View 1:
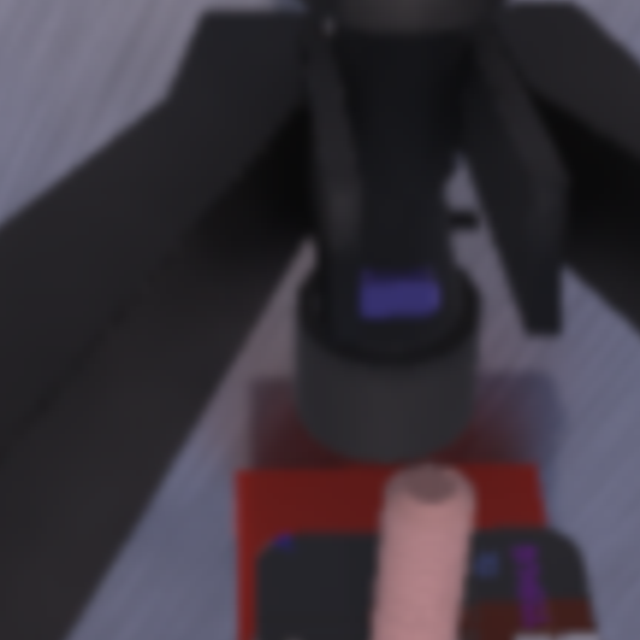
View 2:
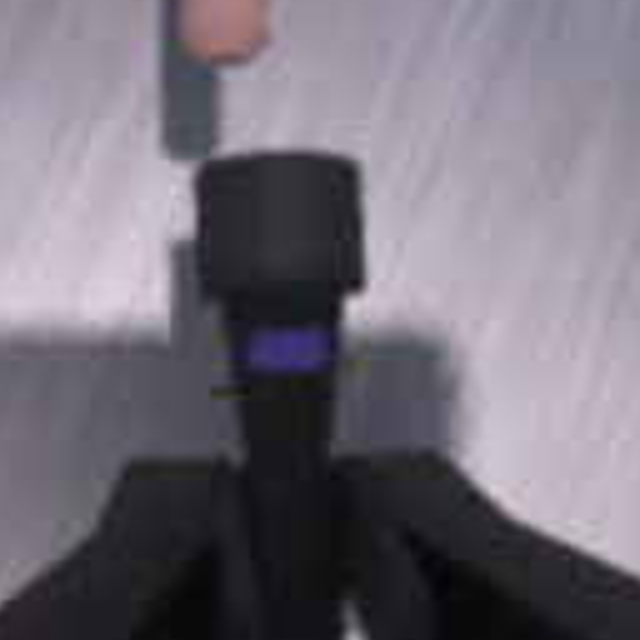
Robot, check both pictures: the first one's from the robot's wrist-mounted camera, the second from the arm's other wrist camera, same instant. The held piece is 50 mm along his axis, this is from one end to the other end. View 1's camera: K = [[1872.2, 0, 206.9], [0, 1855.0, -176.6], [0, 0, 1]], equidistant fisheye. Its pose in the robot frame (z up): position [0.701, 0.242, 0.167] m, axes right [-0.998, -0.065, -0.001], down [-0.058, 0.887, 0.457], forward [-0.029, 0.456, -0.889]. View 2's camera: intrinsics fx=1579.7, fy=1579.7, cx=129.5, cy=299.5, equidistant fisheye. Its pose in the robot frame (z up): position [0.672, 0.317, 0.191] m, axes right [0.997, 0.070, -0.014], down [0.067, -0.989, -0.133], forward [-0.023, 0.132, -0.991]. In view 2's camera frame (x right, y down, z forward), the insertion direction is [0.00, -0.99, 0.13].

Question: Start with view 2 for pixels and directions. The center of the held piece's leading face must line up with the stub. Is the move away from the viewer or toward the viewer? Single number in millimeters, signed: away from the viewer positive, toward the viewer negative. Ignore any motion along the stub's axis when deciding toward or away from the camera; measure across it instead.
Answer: -1.3
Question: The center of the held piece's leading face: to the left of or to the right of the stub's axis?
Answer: Right
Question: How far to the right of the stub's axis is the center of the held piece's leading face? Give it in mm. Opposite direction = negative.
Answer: 4.1
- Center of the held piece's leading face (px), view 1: x=384, y=400
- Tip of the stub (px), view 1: x=430, y=485
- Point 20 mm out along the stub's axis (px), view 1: x=449, y=306
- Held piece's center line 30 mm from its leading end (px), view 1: x=397, y=95
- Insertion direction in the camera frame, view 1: [0.01, 0.89, 0.46]
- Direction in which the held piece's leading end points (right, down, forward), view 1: [0.03, 0.89, 0.46]
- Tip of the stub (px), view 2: x=226, y=60
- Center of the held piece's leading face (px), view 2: x=277, y=168
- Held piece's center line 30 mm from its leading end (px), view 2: x=289, y=530
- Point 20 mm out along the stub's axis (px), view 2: x=229, y=297
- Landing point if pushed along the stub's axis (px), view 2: x=274, y=64
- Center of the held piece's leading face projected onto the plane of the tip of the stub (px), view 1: x=378, y=477
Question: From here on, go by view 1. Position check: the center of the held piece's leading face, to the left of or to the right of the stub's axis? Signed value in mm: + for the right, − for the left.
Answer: -4.3
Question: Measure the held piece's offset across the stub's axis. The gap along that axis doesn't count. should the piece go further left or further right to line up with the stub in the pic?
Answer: further right
